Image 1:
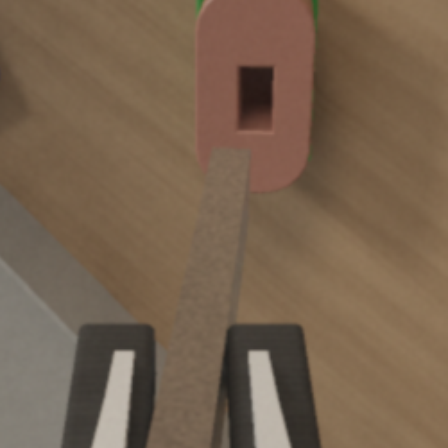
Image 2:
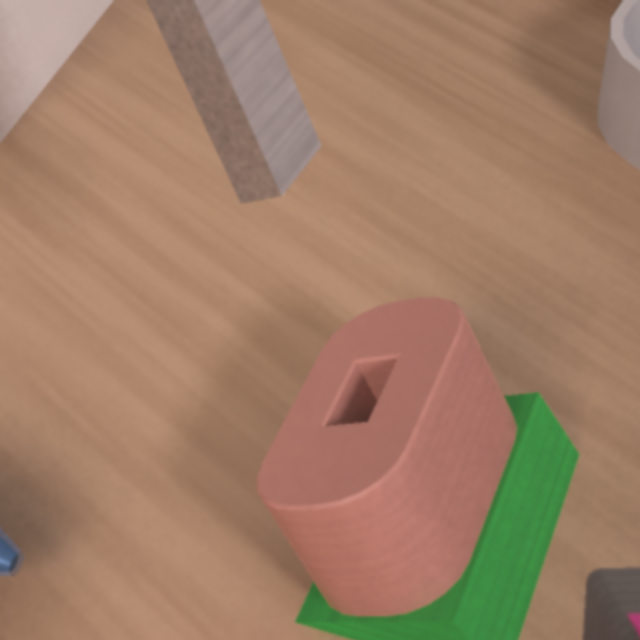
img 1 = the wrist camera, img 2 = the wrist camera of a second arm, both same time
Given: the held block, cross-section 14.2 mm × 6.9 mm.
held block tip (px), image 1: [231, 182]
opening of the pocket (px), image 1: [255, 100]
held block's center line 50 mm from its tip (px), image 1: [202, 356]
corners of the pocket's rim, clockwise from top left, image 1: [239, 67], [274, 67], [272, 132], [238, 131]
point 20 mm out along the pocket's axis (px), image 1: [252, 130]
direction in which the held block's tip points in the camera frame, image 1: [0.12, -0.46, 0.88]
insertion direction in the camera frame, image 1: [0.10, -0.38, 0.92]
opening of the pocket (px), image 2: [360, 389]
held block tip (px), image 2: [281, 174]
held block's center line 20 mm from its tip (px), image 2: [224, 46]
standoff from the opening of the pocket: 37.3 mm
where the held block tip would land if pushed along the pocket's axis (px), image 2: [386, 370]
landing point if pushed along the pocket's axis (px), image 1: [241, 116]
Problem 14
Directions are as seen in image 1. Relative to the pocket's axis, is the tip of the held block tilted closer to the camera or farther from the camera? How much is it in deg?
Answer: closer, 5 deg
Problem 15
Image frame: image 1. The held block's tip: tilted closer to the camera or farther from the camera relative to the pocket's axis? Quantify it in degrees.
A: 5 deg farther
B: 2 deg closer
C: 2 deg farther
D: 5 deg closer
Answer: D
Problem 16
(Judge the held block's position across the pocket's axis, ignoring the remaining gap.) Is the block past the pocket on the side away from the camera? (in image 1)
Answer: Yes
